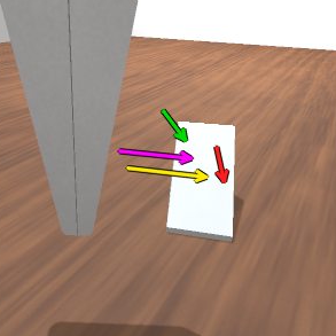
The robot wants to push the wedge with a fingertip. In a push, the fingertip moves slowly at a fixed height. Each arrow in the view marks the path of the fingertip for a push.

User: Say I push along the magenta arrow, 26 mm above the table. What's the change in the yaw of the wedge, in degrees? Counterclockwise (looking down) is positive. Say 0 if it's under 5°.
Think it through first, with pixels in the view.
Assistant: The push goes from (120, 151) to (190, 158).
In the view, it goes mostly right.
The center of mass is at (200, 179). Projected to the push's height, it's at (203, 159).
The push's line passes through the center of mass.
Pushing right, through the center of mass, slides it with almost no turn.
Answer: 0
